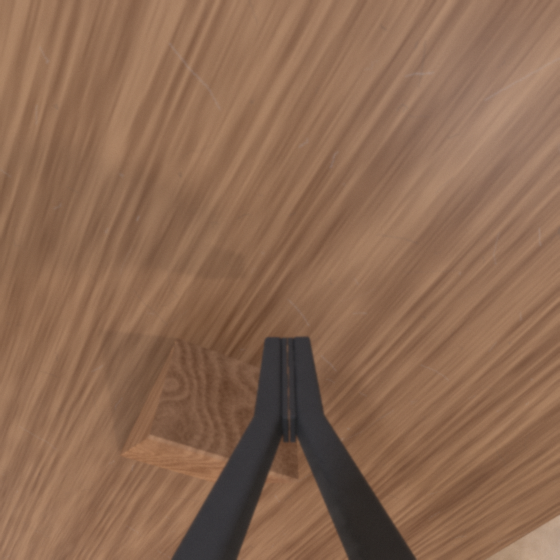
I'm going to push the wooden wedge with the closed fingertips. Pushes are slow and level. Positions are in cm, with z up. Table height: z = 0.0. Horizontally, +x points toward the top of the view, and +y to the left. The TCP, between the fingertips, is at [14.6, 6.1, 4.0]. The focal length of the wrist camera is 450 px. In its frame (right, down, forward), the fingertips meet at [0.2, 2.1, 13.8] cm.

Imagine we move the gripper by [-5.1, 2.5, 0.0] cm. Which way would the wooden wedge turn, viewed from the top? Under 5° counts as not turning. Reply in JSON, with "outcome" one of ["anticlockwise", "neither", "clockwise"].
{"outcome": "neither"}

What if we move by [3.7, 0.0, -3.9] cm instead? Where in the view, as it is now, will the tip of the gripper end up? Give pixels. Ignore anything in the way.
[286, 186]
